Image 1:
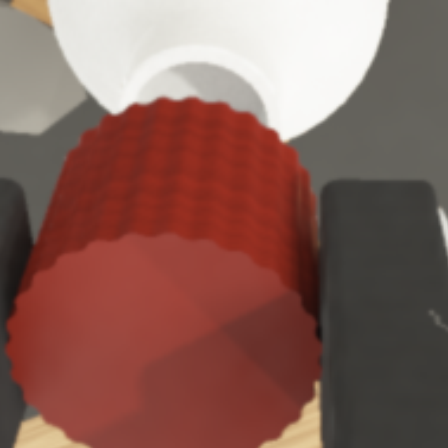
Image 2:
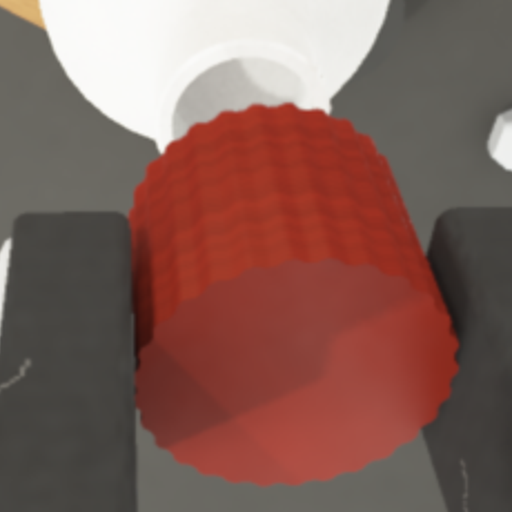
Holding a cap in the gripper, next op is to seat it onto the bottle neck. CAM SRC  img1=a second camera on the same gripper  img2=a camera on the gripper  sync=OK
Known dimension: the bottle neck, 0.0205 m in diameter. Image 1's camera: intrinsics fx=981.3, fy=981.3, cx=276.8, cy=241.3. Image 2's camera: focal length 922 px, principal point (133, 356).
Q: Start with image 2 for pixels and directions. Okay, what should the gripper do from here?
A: It's lined up and straight, so guide it straight on.
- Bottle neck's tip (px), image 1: (199, 124)
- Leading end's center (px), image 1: (187, 211)
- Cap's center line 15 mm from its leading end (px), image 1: (173, 302)
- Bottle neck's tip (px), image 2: (242, 124)
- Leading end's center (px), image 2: (261, 223)
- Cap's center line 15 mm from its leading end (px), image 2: (280, 321)
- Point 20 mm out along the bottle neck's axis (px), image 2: (262, 226)
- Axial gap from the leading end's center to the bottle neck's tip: 19.2 mm
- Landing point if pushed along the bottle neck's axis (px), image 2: (242, 125)
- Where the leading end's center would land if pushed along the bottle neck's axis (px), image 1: (199, 123)
